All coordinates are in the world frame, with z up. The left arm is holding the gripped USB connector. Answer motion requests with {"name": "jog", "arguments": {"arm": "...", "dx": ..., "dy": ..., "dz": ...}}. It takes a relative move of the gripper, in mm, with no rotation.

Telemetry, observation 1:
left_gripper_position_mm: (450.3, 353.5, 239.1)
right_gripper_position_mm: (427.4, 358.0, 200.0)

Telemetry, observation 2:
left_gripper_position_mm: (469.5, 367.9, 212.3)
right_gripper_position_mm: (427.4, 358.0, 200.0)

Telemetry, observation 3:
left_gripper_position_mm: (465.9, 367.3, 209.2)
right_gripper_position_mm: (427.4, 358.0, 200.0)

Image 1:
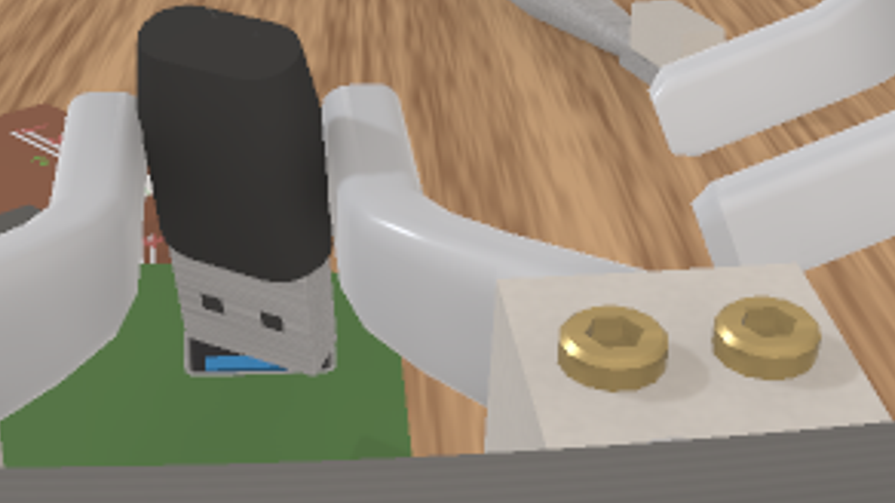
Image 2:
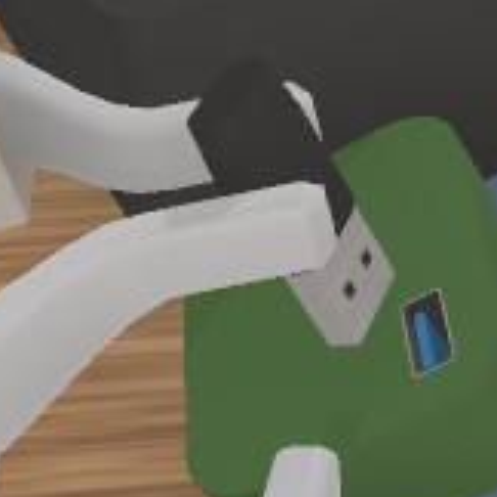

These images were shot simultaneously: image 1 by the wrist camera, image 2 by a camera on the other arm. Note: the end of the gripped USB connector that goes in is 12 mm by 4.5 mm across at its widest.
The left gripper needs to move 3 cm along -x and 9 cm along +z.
{"name": "jog", "arguments": {"arm": "left", "dx": -30.0, "dy": 0.0, "dz": 90.0}}
